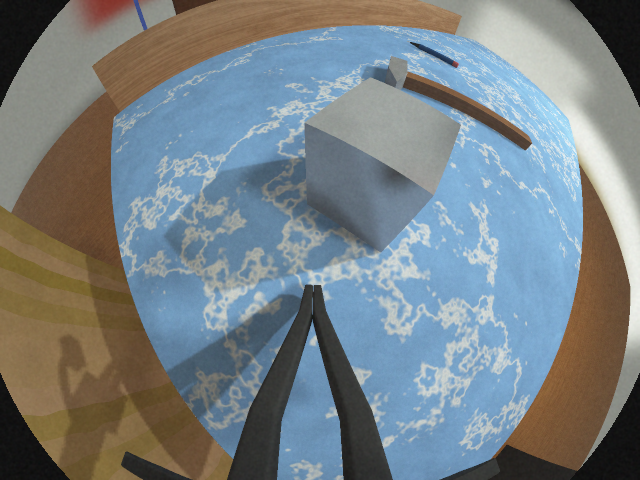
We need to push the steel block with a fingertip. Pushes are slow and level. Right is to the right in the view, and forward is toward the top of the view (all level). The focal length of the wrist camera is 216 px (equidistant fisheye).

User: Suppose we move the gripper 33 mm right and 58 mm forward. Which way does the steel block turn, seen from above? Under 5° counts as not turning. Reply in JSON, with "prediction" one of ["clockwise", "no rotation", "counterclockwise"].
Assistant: {"prediction": "no rotation"}
